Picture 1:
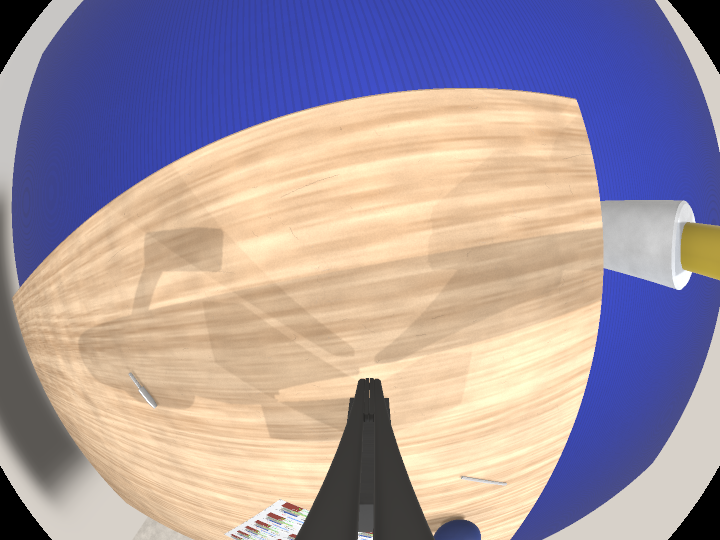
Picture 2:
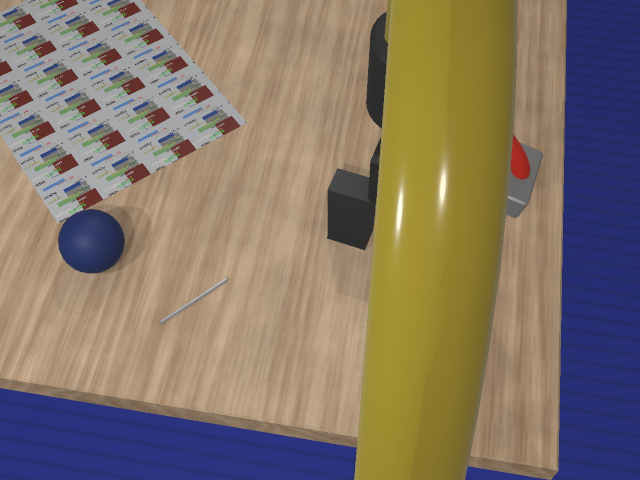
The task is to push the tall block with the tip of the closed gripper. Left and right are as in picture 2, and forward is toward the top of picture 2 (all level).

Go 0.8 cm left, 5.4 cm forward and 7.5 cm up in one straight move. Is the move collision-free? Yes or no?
Yes
